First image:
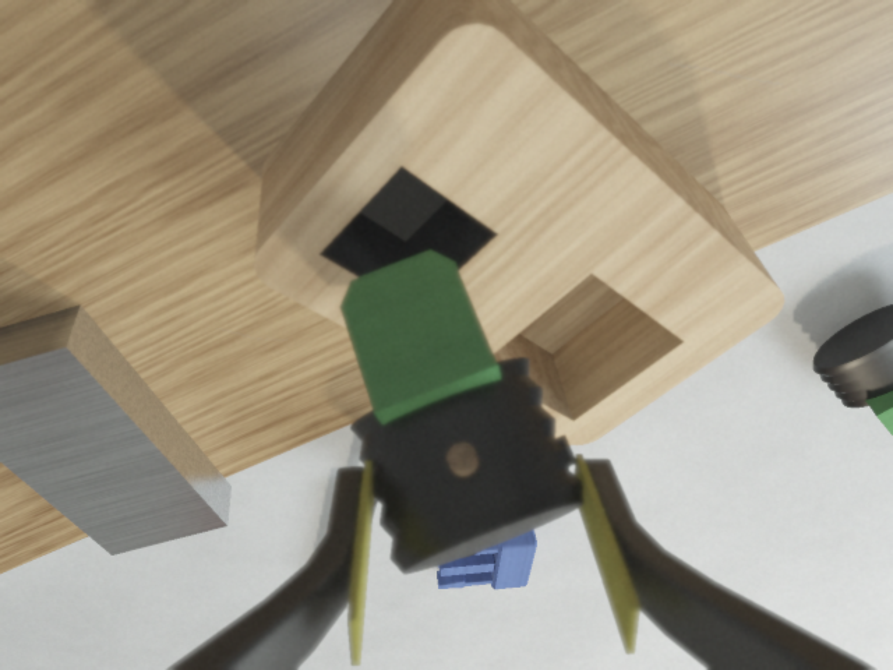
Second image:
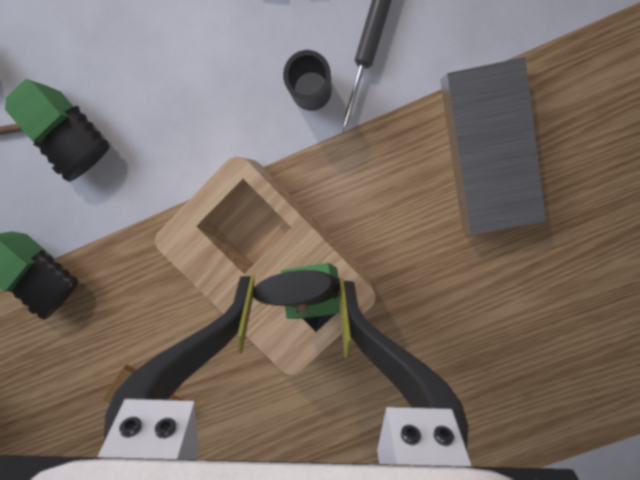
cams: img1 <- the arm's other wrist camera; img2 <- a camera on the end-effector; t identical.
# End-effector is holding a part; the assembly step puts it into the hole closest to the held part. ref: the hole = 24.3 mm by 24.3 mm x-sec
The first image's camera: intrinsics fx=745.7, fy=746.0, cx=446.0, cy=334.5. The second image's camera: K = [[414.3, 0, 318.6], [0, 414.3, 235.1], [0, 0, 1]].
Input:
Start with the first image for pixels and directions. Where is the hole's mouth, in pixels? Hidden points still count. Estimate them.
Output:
[409, 244]
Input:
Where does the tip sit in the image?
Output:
[399, 285]
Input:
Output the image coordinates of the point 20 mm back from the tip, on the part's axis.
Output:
[433, 376]
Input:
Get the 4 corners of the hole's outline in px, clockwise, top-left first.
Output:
[401, 165], [498, 234], [415, 310], [318, 254]
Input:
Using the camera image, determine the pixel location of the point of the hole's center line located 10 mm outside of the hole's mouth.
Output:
[414, 277]
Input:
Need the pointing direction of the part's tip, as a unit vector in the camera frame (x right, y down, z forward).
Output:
[-0.33, -0.84, 0.43]
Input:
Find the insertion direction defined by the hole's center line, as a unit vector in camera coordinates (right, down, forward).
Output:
[-0.13, -0.69, 0.71]
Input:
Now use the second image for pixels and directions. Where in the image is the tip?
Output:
[321, 293]
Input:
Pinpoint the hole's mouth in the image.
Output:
[316, 300]
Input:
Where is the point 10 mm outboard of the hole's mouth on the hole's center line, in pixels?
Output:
[315, 306]
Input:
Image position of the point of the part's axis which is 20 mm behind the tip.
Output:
[311, 291]
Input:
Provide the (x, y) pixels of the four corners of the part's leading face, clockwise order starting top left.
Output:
[304, 280], [334, 275], [338, 307], [308, 311]
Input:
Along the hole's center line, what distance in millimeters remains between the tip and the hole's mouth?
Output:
5.7 mm
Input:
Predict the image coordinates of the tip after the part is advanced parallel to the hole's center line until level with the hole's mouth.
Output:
[322, 290]
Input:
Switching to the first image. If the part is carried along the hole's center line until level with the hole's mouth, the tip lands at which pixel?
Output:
[397, 266]
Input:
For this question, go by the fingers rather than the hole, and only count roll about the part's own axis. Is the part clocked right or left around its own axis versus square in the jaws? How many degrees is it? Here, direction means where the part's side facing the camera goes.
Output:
10° left
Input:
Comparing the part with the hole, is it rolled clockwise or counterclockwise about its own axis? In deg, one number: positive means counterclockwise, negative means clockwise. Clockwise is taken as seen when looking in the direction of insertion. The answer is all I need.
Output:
-34
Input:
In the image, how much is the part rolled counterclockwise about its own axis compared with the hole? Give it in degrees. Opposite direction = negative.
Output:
-34
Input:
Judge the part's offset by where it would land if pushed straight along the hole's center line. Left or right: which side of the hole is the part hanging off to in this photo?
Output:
left
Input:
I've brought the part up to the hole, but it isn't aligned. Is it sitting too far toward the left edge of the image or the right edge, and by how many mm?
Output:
The left edge, 2.9 mm
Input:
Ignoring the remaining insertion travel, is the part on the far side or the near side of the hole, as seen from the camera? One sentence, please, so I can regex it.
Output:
It is on the far side.
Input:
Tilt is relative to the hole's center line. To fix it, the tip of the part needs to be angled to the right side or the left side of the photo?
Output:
It needs to be angled to the right side.
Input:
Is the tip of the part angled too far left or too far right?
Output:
Too far left
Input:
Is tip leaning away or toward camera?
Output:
toward
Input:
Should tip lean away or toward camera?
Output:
away
